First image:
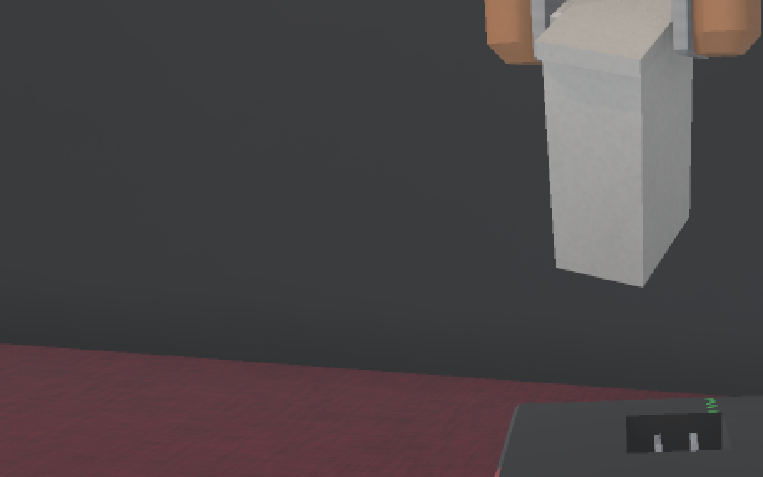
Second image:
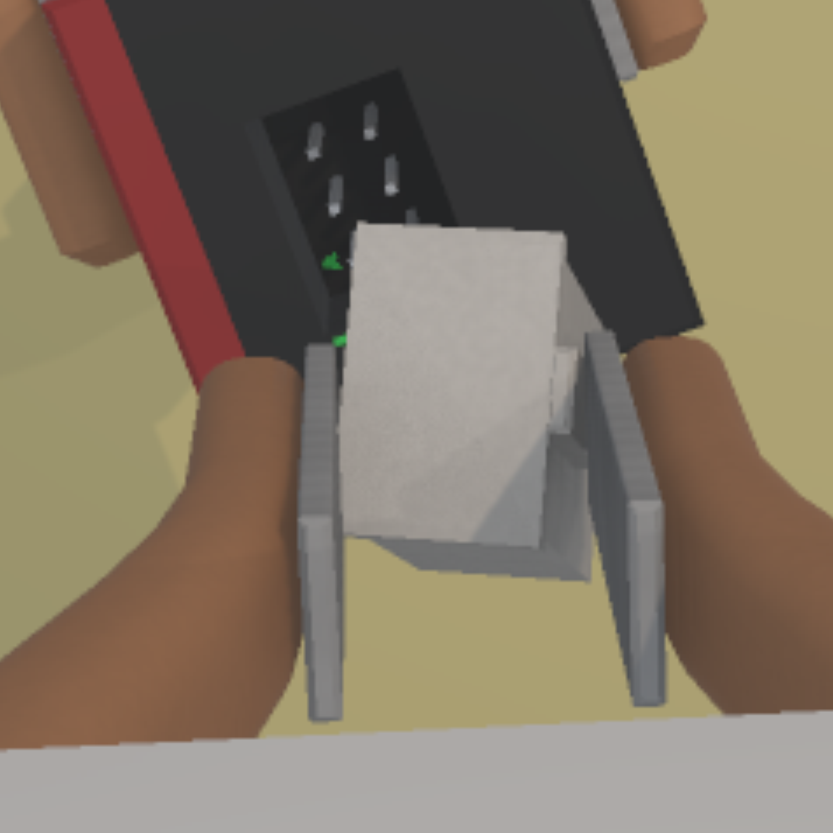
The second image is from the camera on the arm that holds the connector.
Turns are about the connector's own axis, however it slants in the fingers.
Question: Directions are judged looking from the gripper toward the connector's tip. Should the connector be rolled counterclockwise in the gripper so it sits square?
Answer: Yes
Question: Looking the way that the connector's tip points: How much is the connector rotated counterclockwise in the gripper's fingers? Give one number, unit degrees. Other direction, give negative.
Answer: -7.7
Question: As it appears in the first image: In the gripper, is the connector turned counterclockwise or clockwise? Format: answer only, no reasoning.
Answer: Clockwise
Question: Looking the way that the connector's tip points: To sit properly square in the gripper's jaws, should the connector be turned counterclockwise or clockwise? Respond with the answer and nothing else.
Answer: Counterclockwise
